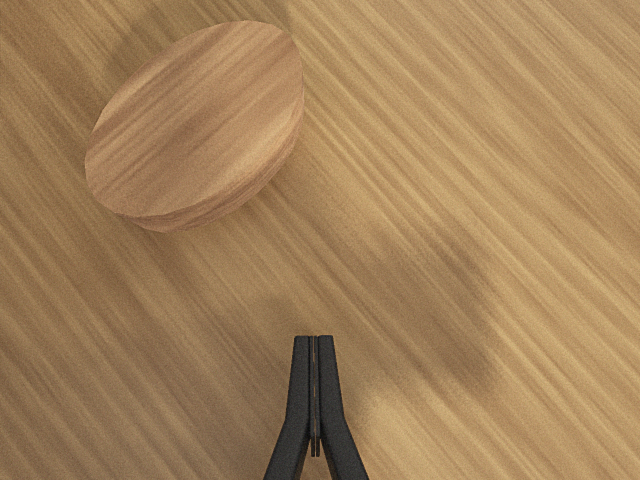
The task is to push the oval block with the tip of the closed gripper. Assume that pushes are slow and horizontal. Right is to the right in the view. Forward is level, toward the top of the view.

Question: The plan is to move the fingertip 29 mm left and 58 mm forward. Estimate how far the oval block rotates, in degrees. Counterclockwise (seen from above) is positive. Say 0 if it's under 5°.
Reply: 0

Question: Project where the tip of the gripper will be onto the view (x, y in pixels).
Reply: (227, 169)

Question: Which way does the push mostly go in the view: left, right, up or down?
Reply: up
